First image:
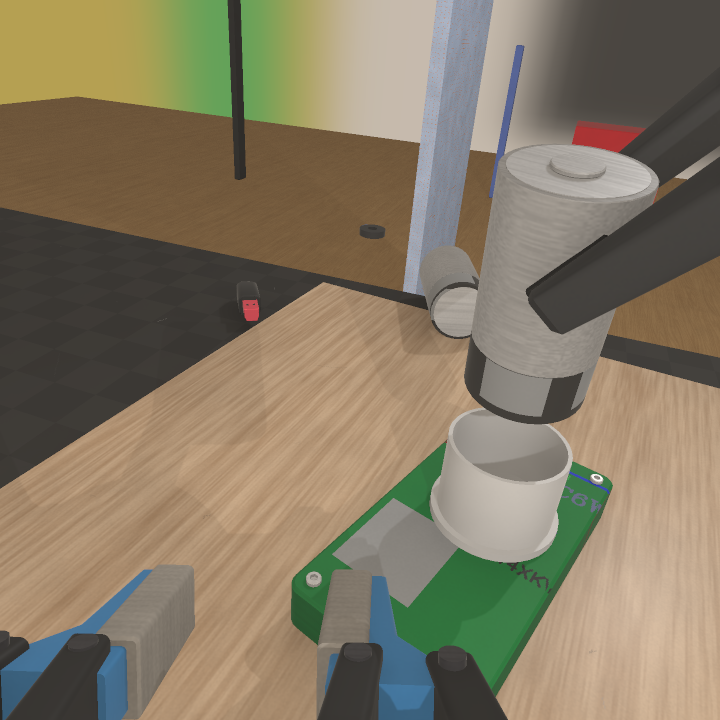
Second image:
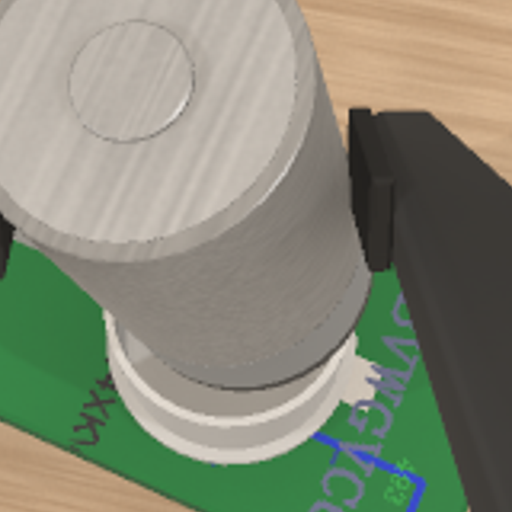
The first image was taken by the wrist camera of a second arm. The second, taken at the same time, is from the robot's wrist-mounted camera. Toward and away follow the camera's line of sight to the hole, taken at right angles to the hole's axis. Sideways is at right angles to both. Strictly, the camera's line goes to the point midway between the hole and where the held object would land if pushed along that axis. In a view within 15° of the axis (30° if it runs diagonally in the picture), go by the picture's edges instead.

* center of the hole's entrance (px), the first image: (509,442)
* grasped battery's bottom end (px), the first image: (523,383)
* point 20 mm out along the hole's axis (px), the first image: (524,385)
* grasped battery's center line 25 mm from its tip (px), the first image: (541,309)
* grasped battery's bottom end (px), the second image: (246,265)
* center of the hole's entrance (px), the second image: (228,300)
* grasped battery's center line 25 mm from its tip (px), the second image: (209,206)
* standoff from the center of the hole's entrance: 19.1 mm
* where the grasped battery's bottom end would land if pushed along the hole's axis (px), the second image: (247,299)
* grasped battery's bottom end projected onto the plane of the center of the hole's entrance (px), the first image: (509,437)
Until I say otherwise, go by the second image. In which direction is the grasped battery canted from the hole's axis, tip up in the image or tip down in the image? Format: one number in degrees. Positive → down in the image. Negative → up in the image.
+1
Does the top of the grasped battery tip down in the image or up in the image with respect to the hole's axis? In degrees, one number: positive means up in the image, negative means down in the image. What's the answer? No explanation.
+1
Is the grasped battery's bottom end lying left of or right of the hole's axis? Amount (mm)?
right, 2.7 mm
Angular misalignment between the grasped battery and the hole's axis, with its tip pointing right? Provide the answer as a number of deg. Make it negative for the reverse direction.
+10
